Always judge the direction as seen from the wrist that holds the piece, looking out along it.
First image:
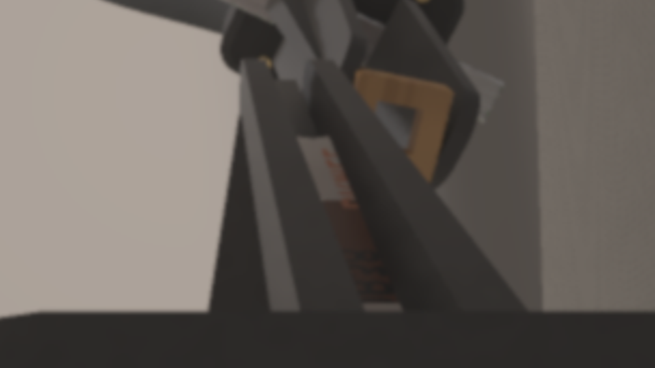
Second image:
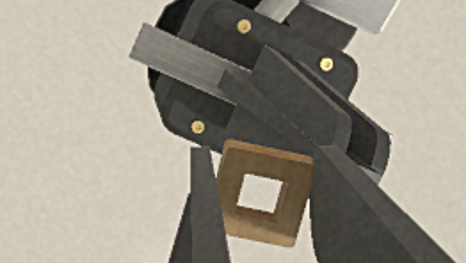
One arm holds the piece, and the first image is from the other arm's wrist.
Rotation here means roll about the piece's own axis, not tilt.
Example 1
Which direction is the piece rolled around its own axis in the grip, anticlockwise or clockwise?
Clockwise
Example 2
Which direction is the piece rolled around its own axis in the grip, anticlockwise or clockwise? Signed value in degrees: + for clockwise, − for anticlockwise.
13
